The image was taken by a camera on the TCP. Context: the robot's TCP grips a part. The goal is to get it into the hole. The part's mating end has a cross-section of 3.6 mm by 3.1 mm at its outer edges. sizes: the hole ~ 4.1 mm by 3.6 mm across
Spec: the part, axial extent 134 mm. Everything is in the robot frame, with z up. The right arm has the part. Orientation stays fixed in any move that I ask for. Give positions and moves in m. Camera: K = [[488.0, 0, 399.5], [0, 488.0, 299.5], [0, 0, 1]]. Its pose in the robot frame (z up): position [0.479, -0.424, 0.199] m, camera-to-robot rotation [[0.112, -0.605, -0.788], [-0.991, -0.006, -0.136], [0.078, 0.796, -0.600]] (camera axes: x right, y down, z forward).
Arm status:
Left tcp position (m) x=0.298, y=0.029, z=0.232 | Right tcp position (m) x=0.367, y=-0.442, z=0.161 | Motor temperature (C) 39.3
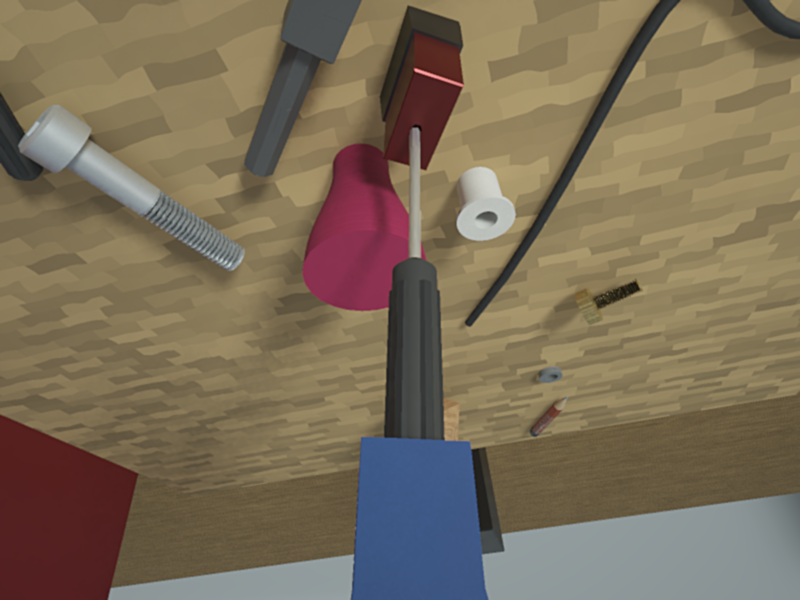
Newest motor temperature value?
39.3 C
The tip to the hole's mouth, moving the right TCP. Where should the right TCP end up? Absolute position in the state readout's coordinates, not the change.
x=0.368, y=-0.443, z=0.161
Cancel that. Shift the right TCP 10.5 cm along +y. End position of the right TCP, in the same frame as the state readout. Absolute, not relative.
x=0.367, y=-0.337, z=0.161
